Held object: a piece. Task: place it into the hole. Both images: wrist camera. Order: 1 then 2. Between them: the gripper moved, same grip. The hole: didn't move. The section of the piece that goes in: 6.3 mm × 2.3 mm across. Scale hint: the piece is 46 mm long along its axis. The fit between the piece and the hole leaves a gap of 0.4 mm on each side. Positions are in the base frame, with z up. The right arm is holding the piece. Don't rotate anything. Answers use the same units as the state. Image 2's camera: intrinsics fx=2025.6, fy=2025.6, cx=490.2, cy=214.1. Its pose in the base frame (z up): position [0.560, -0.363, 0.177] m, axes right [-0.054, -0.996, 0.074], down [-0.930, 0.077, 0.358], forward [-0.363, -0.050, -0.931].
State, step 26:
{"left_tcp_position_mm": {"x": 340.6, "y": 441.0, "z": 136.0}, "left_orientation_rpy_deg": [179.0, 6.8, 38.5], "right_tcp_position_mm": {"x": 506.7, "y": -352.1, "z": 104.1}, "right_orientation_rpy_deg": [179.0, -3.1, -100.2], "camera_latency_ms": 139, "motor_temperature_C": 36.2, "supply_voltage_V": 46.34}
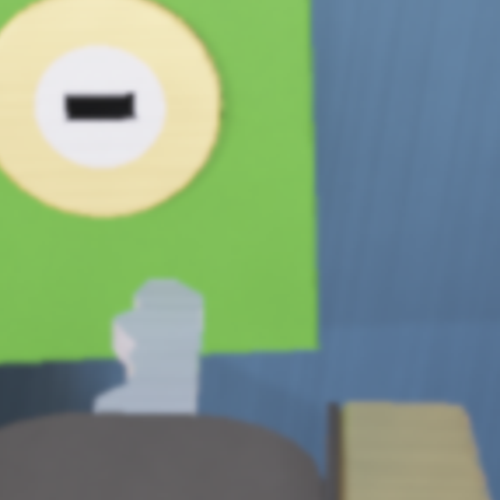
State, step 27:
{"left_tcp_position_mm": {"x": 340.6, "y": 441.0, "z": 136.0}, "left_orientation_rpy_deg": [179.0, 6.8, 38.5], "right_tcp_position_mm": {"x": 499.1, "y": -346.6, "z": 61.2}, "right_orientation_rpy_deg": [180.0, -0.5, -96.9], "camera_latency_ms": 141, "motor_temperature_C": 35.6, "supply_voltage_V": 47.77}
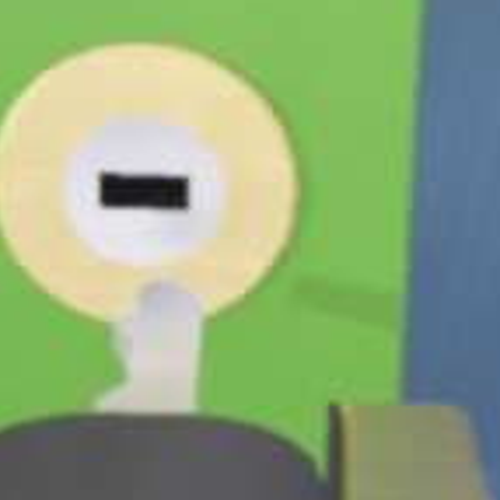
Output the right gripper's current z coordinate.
61.2
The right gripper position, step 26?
{"x": 506.7, "y": -352.1, "z": 104.1}
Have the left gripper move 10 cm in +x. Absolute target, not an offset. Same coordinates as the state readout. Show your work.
Now at {"x": 340.6, "y": 441.0, "z": 136.0}
Move by {"x": 100.0, "y": 0.0, "z": 0.0}
x: 340.6 + 100.0 = 440.6
y: 441.0 + 0.0 = 441.0
z: 136.0 + 0.0 = 136.0
So: {"x": 440.6, "y": 441.0, "z": 136.0}
